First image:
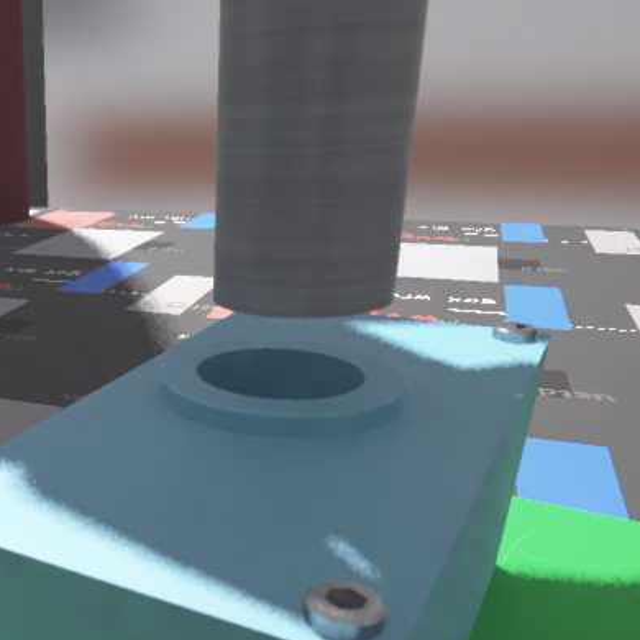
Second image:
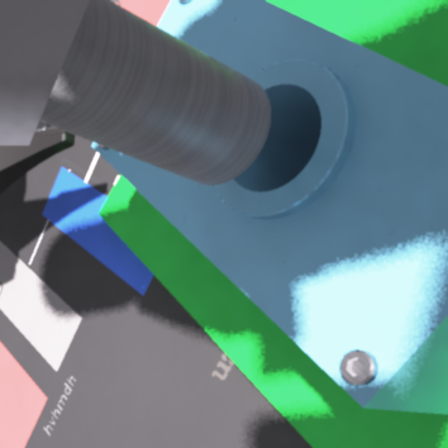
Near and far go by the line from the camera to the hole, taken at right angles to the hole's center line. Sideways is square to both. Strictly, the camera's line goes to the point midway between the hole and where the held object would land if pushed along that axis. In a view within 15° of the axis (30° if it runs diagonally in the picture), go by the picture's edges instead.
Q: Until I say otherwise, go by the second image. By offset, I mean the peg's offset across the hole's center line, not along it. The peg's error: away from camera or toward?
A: Away from the camera.
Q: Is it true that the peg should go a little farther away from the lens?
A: No
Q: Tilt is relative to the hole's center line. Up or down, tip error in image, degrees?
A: Down 2°
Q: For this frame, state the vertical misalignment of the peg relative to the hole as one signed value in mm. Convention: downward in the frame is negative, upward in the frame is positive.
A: -2.5 mm
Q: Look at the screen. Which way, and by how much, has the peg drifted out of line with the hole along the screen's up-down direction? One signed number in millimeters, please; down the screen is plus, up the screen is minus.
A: +2.5 mm
